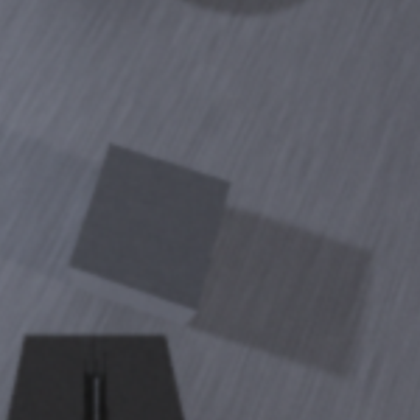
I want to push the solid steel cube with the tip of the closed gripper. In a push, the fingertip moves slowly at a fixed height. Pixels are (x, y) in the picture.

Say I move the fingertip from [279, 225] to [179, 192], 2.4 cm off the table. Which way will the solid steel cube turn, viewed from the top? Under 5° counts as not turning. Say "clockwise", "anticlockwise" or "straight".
anticlockwise
